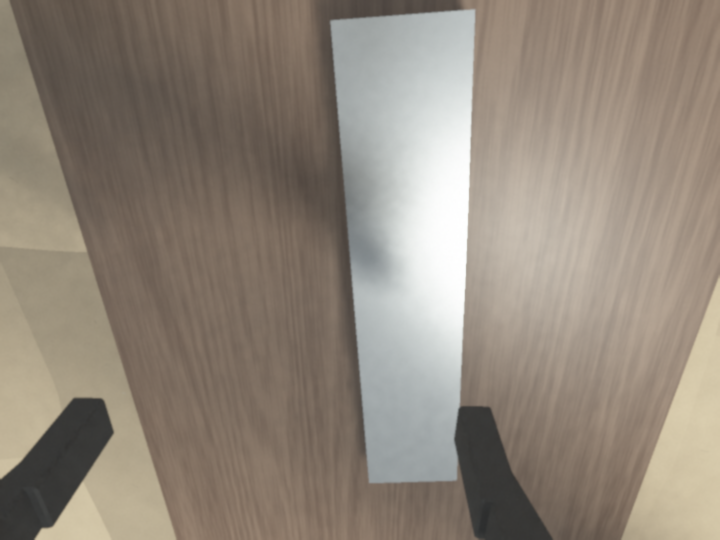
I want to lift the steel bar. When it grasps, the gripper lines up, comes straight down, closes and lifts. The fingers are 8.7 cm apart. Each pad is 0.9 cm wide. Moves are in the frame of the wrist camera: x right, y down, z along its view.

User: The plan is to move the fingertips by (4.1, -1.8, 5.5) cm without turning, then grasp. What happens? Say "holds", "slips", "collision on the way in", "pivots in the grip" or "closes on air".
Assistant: holds

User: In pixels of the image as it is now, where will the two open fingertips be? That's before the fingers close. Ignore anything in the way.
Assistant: (300, 321) and (535, 326)

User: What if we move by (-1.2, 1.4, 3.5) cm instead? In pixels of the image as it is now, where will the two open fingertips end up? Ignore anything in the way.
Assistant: (131, 424) and (396, 430)

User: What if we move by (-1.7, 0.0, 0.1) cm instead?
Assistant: (46, 414) and (389, 422)

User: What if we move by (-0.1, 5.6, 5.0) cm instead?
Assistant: (183, 527) and (425, 533)

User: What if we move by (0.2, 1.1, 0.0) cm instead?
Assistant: (116, 460) and (461, 468)

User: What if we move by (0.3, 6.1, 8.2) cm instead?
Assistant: (220, 498) and (423, 503)

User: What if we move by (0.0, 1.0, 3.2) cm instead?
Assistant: (163, 416) and (435, 422)
